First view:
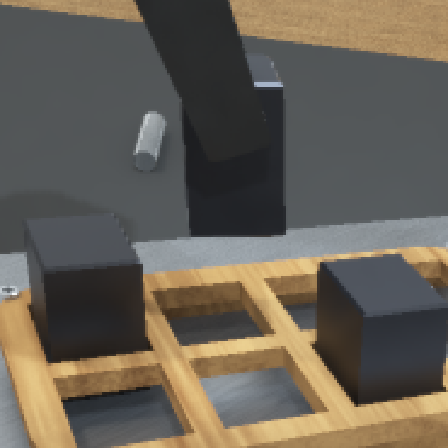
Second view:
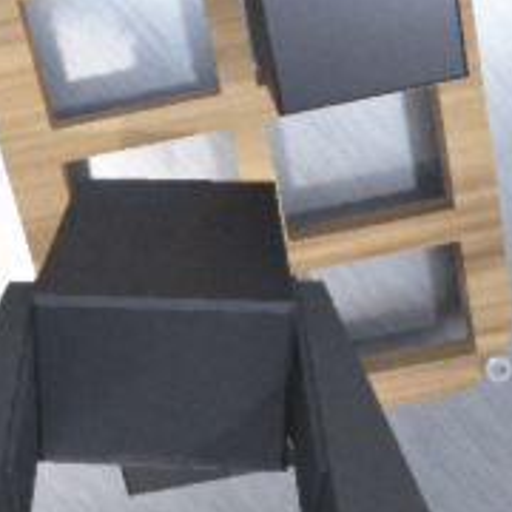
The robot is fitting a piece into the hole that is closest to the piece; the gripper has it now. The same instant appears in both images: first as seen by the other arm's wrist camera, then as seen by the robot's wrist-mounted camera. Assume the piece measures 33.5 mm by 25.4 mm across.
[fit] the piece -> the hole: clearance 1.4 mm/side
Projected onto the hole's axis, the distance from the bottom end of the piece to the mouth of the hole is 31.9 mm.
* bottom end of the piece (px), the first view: (233, 217)
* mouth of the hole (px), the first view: (212, 312)
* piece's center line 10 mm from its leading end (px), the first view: (232, 182)
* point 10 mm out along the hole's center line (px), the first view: (211, 281)
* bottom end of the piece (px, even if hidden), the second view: (176, 244)
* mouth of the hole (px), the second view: (158, 207)
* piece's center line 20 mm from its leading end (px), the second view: (170, 303)
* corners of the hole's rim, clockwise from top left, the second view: (59, 163), (229, 128), (254, 249), (91, 282)
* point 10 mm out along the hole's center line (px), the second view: (158, 226)
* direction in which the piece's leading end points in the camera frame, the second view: [0.06, -0.27, 0.96]
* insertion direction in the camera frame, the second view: [0.00, -0.25, 0.97]
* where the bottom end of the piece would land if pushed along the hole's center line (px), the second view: (174, 178)
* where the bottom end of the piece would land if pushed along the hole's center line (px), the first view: (235, 316)
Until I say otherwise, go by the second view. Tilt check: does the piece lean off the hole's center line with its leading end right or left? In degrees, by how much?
3° right
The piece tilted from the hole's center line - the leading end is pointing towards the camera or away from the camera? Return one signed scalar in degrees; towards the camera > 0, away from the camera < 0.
1
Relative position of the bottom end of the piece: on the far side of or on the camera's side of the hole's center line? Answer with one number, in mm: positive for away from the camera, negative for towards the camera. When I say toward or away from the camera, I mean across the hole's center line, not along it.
-7
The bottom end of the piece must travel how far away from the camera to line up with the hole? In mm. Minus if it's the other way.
7
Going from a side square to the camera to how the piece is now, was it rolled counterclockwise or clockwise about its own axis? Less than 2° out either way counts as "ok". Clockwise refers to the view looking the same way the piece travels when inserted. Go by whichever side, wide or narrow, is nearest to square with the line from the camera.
counterclockwise
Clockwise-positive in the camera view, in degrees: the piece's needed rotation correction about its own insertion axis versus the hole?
-12°
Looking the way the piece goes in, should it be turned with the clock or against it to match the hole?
Against it
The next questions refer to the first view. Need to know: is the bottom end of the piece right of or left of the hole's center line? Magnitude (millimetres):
7 mm right
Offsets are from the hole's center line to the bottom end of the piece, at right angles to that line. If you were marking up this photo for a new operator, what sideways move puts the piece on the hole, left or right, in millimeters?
Left, 7 mm
